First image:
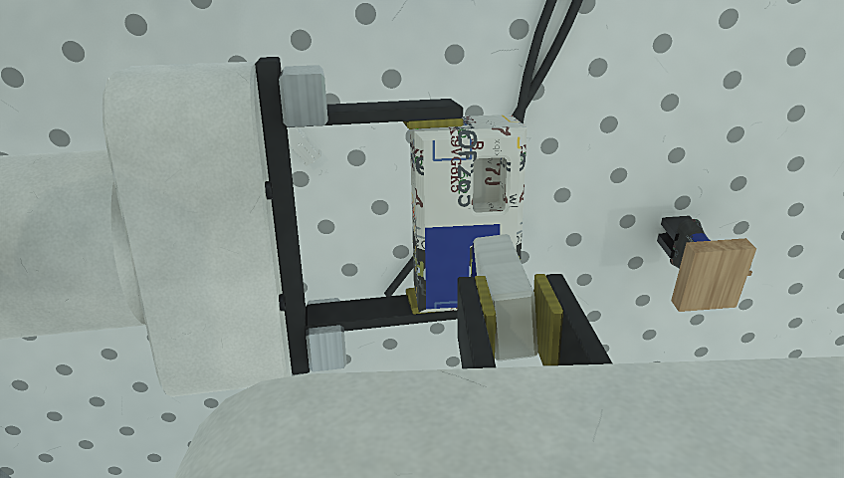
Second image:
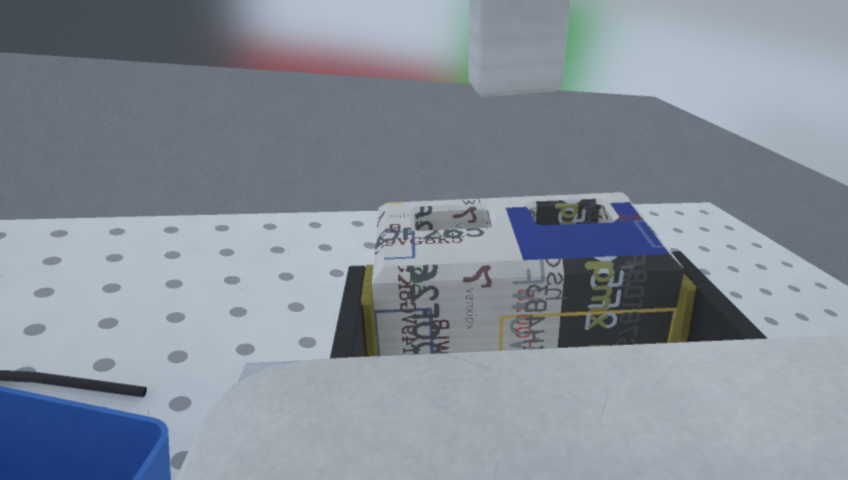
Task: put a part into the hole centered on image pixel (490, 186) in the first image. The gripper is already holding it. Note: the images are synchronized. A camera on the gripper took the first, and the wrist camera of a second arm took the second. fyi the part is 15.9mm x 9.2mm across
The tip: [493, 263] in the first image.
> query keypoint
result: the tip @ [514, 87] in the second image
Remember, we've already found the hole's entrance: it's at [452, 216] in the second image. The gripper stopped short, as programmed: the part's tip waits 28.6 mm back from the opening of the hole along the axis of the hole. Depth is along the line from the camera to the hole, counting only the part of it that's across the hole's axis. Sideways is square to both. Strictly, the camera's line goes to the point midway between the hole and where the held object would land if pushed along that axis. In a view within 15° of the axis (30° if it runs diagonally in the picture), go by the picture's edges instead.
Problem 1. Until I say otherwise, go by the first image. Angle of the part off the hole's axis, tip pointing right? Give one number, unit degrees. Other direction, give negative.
3.3

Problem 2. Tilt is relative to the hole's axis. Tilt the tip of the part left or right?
Left

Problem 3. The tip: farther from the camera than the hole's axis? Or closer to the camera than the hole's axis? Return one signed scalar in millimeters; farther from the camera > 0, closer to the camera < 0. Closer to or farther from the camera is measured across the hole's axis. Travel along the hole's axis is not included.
8

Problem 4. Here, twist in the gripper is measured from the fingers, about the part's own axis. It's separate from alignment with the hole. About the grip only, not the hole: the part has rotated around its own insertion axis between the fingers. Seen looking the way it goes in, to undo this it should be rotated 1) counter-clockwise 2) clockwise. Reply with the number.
2

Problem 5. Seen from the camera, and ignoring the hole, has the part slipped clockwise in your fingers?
No

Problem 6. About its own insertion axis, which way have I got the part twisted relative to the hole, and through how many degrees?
Counterclockwise, through 6.2 degrees.

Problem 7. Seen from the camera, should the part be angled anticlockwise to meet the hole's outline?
No

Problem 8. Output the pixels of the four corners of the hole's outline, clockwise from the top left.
[474, 159], [507, 158], [505, 212], [473, 213]

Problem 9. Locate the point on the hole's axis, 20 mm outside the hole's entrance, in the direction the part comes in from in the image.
[505, 208]

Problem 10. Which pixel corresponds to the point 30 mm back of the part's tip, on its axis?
[512, 322]

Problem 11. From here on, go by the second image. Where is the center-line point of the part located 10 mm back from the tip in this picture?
[516, 32]

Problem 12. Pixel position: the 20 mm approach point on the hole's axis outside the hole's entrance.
[451, 127]

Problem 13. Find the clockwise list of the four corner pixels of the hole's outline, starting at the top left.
[413, 208], [487, 205], [493, 225], [414, 229]

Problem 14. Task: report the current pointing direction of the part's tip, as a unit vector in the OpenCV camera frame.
[0.03, 0.84, 0.54]

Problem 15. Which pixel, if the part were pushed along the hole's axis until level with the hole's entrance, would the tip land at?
[509, 223]

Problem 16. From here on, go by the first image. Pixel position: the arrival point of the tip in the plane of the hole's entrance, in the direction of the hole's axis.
[474, 224]

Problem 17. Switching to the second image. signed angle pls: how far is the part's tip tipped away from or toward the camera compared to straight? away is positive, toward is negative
+3.7°
